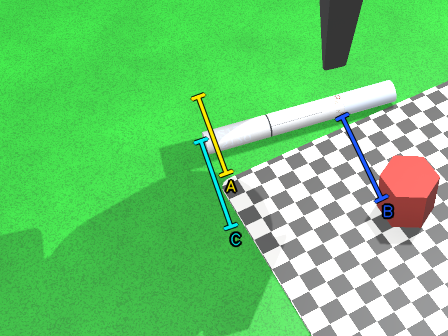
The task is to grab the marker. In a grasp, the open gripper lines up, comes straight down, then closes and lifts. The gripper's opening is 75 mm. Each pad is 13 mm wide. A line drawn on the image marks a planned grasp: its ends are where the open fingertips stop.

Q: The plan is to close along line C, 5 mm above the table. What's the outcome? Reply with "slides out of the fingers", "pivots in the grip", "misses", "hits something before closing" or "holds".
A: hits something before closing
